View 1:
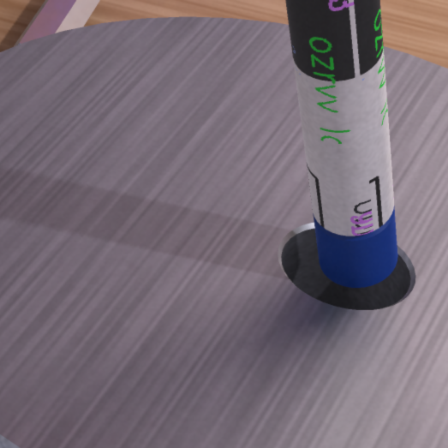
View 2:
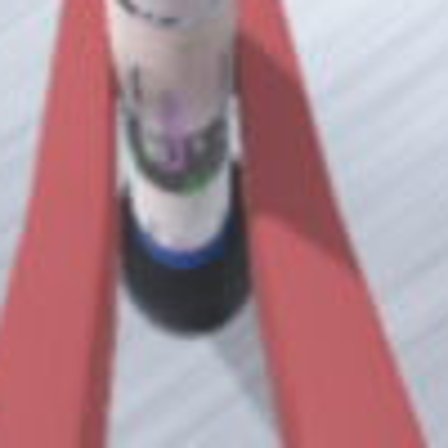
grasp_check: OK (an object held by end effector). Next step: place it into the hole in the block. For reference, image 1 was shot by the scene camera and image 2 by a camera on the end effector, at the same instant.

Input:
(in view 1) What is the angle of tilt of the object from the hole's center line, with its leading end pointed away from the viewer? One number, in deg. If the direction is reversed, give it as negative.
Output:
17
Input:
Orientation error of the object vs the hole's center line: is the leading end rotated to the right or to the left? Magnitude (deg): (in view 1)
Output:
right, 13°
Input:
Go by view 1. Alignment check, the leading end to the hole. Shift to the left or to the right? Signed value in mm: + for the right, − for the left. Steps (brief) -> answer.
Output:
Leading end at [358, 261], hole at [346, 264]
Gap along the axis ≈ 1.6 mm
Pushed straight in, it lands at [355, 270]
Its miss has a component of 10.7 px to the right
Scale that way ≈ 7.61 px/mm
Offset = 10.7 / 7.61 = 1.4 mm
=> -1.4
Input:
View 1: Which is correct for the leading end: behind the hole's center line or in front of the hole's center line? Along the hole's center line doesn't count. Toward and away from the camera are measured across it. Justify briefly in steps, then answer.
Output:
View 1: leading end at [358, 261], hole at [346, 264]
View 2: leading end at [181, 212], hole at [188, 233]
Let g be the gap along the axis, d the offset away from view 1's camera, and s the offset to the right in view 1
s ≈ 1.4 mm
In view 1 it looks 0.8 mm out along the axis: 0.8 g + 0.61 d = 0.8
In view 2 it looks -1.4 mm across the axis (down is positive): 0.88 d - 0.47 s = -1.4
Solving: g = 1.6 mm, d = -0.8 mm
=> in front
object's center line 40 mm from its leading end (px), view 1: [337, 46]
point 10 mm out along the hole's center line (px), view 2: [154, 215]
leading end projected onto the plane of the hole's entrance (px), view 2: [186, 215]
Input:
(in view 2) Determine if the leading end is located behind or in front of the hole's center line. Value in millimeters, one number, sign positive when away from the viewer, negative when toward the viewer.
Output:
0.8
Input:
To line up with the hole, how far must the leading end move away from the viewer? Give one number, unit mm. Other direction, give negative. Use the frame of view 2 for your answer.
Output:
-0.8
